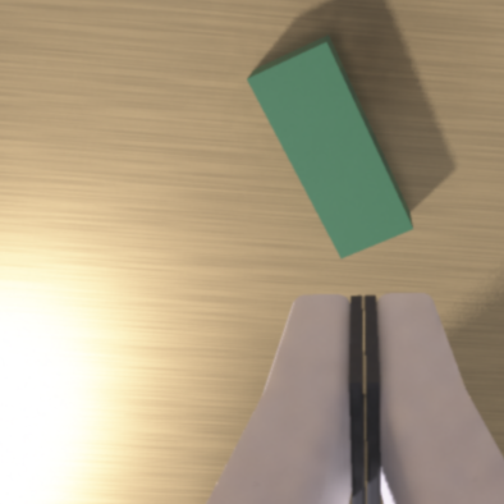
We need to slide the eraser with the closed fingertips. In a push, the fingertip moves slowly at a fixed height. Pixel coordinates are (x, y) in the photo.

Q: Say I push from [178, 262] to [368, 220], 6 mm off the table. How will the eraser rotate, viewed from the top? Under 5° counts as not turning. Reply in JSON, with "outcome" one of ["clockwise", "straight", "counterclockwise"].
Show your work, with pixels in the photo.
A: In the photo, it goes mostly right.
The center of mass is at [335, 151].
The push's line passes below the center of mass.
Pushing right, below the center of mass, turns it counterclockwise.
Answer: {"outcome": "counterclockwise"}
